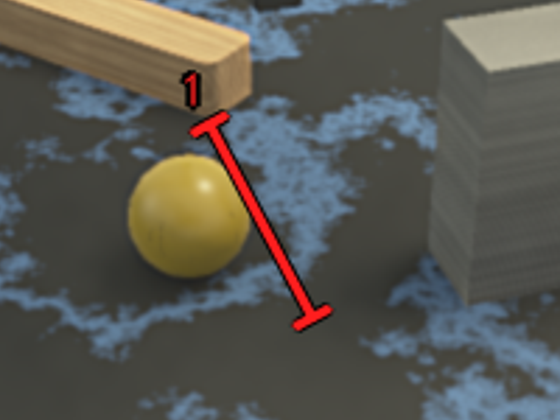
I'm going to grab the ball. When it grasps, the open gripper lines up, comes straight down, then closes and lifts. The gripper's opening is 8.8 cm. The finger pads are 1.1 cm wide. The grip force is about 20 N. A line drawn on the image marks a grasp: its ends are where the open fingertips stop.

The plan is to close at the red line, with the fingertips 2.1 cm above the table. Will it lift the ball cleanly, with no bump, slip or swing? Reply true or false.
false
